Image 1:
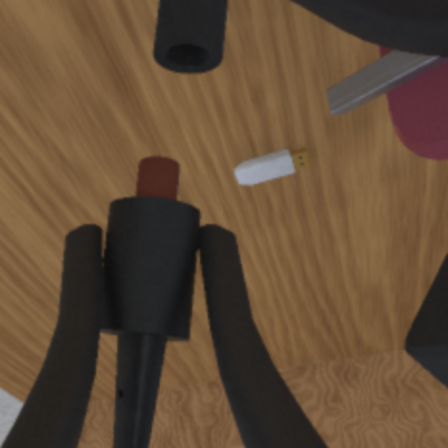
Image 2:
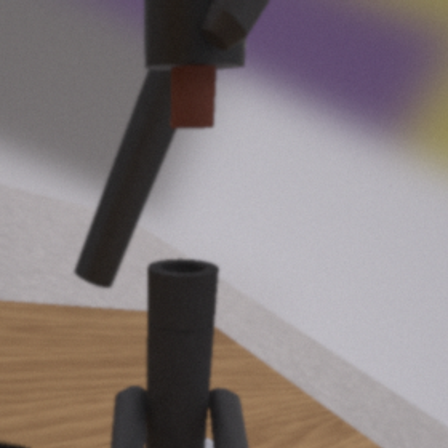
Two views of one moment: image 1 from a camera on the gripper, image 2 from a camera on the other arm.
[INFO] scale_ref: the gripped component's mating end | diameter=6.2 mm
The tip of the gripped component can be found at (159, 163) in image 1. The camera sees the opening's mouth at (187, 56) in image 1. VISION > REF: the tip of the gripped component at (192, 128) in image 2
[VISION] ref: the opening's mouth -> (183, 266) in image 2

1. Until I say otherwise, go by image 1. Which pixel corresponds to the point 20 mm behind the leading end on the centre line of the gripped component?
(146, 293)

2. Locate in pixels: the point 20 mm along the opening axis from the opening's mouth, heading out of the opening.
(175, 174)

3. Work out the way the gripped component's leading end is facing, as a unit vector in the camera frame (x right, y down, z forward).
[0.11, -0.98, 0.18]

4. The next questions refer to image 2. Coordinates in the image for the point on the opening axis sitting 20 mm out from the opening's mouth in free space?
(189, 121)

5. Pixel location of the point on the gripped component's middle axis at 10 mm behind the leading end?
(194, 43)

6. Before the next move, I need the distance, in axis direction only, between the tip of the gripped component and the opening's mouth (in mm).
19.2

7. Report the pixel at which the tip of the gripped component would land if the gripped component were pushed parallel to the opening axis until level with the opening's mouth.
(186, 262)

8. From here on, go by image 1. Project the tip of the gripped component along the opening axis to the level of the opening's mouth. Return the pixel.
(172, 49)

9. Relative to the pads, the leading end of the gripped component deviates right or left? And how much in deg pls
6° right

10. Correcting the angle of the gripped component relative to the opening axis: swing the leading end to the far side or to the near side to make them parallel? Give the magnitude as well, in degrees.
1° to the far side

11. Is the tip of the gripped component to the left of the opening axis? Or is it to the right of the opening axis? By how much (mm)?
2.5 mm left

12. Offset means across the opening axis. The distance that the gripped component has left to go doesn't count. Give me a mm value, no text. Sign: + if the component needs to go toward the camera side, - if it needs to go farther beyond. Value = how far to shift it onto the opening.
-1.8

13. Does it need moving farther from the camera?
Yes.

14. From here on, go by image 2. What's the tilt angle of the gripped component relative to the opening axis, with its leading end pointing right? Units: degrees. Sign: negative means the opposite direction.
1
